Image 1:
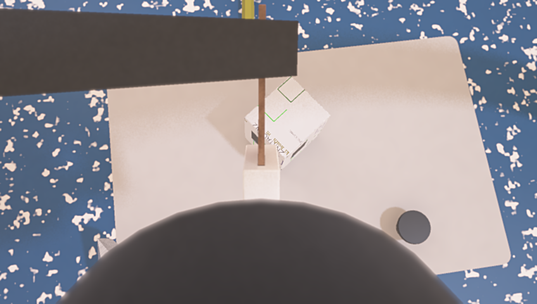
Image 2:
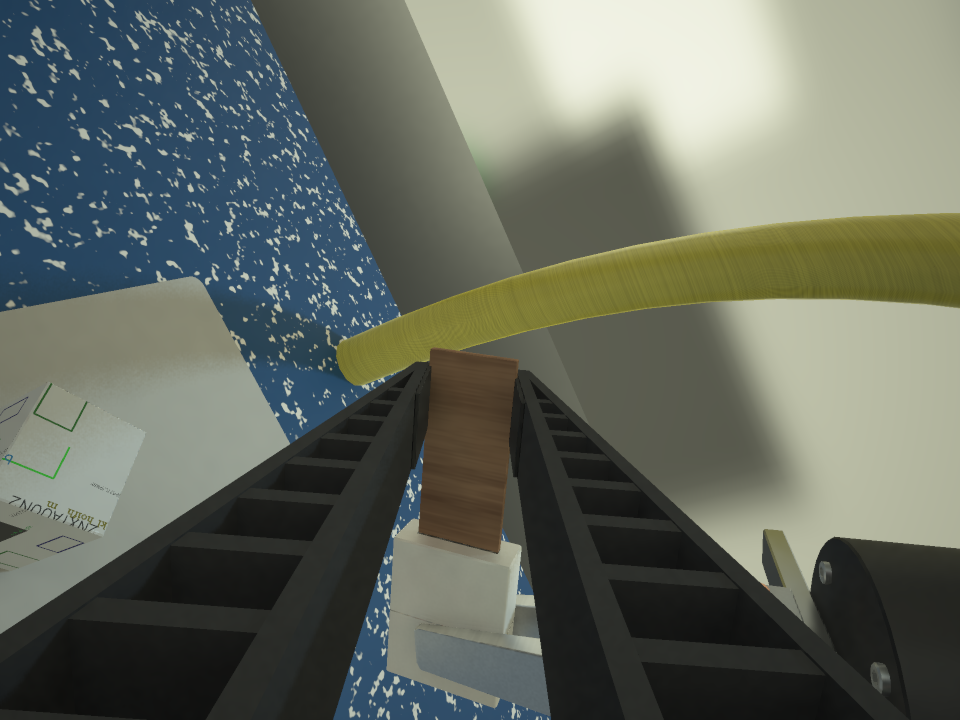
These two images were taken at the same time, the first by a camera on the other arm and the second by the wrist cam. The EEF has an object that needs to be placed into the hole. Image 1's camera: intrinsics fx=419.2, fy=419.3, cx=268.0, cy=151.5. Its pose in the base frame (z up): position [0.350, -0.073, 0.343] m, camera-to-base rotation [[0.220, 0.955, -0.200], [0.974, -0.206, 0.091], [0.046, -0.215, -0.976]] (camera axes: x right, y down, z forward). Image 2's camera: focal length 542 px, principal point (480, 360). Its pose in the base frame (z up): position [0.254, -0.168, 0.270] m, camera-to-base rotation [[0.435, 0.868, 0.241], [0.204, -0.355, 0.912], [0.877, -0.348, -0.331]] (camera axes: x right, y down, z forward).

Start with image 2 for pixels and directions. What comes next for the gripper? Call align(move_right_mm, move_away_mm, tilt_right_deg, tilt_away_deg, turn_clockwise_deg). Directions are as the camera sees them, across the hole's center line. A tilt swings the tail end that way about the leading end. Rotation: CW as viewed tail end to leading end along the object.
align(-0.1, 0.0, 0, 0, 0)
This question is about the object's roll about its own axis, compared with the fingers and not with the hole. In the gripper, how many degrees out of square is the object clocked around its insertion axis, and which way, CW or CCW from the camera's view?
18° CW
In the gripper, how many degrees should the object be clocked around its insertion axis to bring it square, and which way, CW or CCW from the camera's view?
18° CCW
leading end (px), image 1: (261, 155)
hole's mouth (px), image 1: (261, 156)
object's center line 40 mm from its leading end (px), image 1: (262, 31)
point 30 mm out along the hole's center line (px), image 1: (261, 64)
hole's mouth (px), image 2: (458, 541)
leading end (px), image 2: (458, 540)
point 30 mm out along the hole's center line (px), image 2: (467, 425)
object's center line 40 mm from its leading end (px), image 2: (471, 383)
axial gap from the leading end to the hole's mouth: 0.2 mm
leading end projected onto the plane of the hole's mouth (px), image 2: (458, 541)
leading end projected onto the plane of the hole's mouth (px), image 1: (261, 156)
